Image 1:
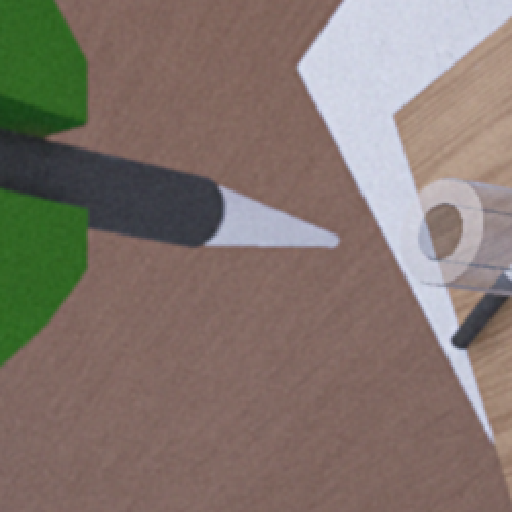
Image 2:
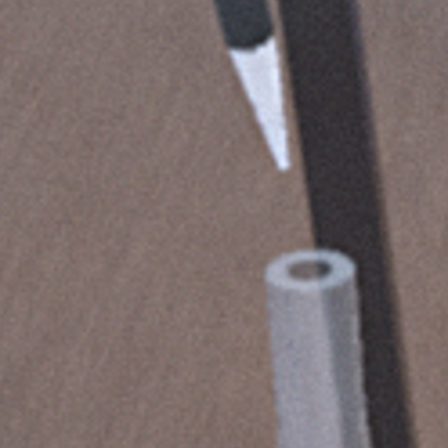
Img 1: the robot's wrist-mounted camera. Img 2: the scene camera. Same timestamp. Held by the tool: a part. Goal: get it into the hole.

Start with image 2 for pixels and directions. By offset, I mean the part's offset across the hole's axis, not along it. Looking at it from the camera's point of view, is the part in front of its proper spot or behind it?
behind
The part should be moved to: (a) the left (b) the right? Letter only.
b
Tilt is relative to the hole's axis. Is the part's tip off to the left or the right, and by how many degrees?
The right, 8.4°
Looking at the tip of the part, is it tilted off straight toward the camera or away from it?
Away
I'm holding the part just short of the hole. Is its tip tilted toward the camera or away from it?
Away from the camera.
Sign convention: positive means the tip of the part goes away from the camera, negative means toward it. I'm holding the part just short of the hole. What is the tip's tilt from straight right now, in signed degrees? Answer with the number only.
9.4
